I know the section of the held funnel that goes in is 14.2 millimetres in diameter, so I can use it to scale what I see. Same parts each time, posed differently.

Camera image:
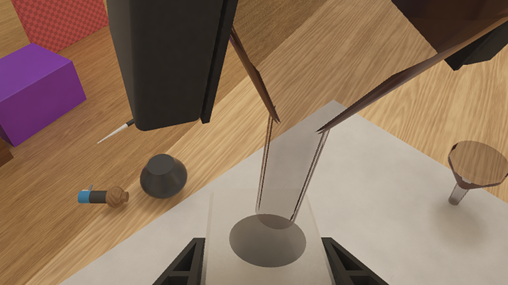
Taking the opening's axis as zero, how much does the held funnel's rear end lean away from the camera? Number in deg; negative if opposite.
-13
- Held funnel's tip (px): (275, 212)

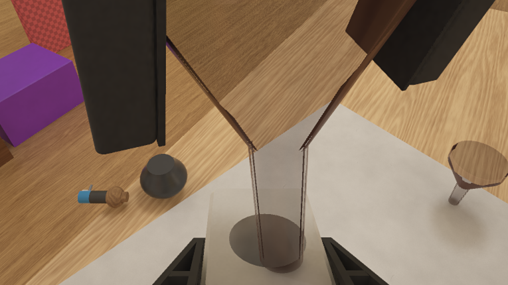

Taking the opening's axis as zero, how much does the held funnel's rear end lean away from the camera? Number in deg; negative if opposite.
+1
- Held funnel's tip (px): (281, 256)

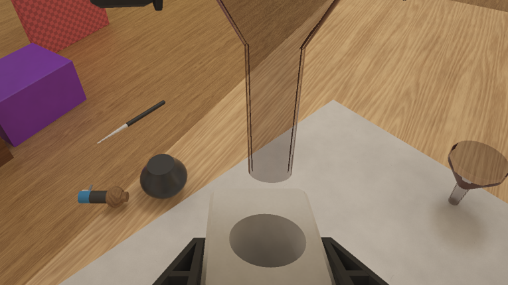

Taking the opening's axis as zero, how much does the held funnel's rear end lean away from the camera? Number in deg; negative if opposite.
0
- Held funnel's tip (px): (270, 170)

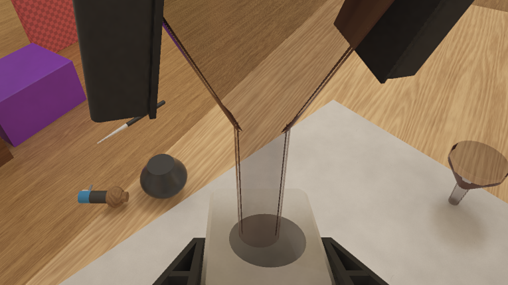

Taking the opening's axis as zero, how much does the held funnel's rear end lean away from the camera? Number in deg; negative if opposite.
0
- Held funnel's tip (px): (258, 233)

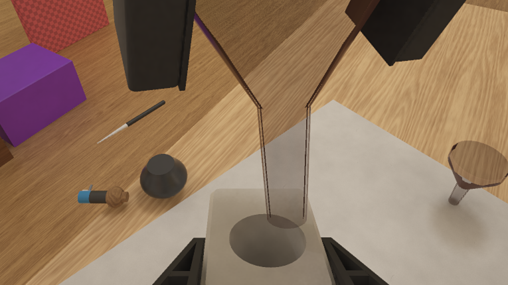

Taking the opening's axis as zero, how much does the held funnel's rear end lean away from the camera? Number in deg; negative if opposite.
+6
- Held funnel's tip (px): (286, 217)

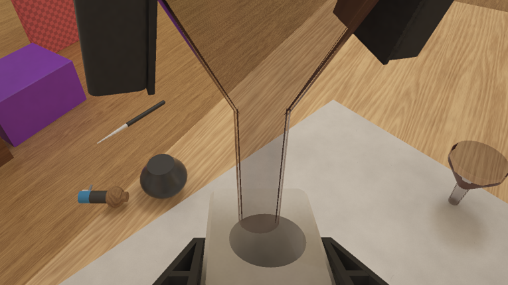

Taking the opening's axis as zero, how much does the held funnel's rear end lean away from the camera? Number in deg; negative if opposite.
0
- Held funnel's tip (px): (258, 219)

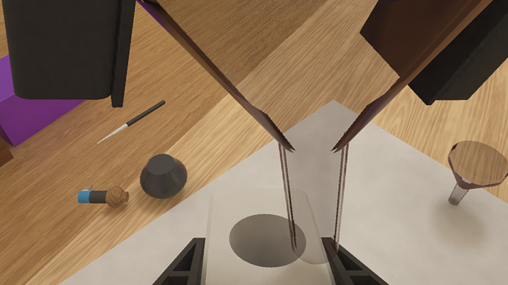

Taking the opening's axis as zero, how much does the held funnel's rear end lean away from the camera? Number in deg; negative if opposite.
-11
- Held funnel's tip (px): (314, 244)

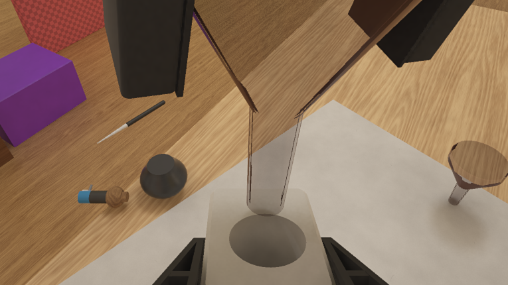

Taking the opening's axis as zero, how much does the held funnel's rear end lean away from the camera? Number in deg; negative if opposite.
-7
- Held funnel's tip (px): (265, 202)
